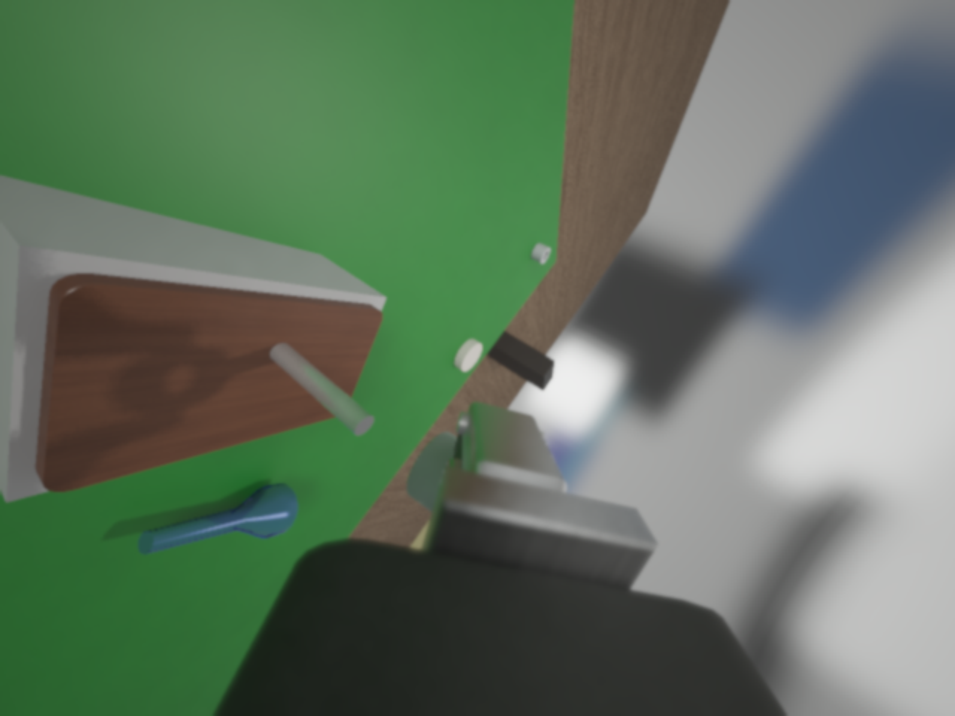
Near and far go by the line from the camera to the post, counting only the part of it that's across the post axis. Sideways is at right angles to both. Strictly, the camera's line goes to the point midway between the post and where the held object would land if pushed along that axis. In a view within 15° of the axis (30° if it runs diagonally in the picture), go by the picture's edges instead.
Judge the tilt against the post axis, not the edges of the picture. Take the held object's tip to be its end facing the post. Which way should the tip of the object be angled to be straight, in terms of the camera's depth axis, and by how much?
Toward the camera, 5.6°

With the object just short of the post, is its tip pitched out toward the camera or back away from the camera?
Back away from the camera

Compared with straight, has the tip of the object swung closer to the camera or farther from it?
farther

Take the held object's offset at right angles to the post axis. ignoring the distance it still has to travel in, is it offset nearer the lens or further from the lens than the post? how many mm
further from the lens, 2.2 mm

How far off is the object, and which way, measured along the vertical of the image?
4.4 mm toward the top

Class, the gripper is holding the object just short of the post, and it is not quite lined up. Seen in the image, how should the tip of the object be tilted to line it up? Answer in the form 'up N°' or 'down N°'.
up 5.6°
